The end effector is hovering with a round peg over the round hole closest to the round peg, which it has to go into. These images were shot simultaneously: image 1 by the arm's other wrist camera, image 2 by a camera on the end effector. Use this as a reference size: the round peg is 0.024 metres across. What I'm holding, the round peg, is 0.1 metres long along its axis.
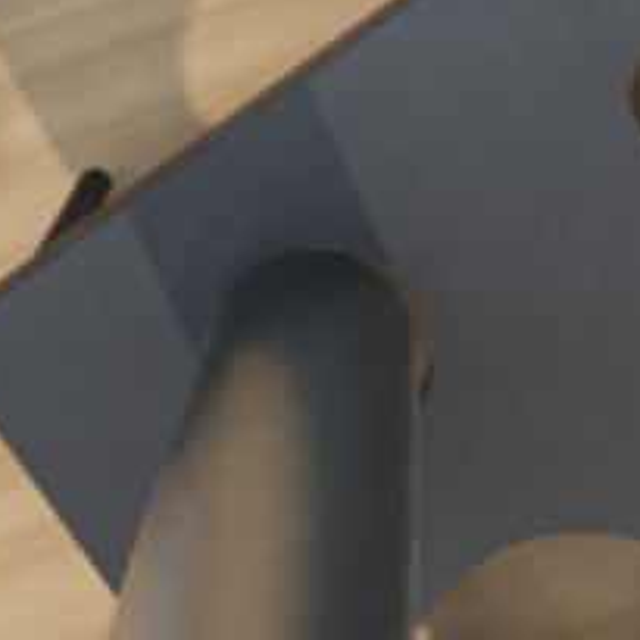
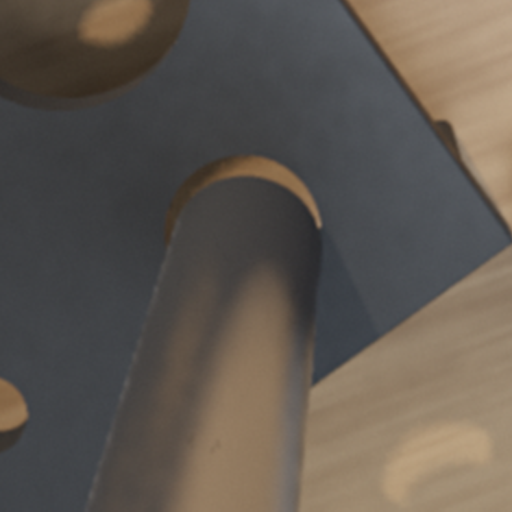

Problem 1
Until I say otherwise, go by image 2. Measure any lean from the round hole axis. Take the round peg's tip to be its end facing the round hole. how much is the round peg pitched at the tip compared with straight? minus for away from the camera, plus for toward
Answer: +6°

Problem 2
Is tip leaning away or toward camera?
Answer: toward

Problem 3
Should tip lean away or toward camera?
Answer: away

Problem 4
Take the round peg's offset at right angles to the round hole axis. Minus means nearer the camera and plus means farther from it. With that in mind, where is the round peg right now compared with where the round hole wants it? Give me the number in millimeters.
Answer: +0.8 mm

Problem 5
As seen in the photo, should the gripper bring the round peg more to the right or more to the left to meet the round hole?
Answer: It should bring it more to the left.

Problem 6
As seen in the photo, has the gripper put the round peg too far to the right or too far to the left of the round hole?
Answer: It has put it too far to the right.
